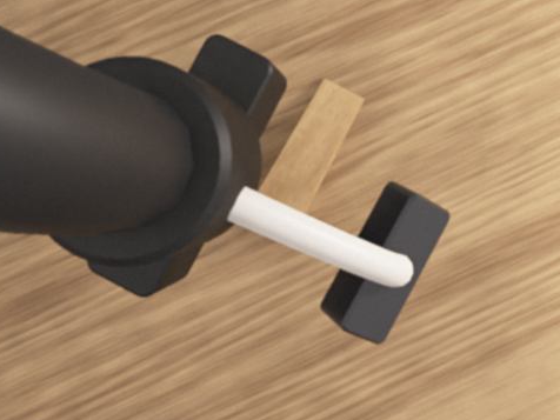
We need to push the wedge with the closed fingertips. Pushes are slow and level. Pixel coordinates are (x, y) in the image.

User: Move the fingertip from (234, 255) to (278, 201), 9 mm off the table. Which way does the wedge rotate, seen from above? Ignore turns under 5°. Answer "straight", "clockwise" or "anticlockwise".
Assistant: straight
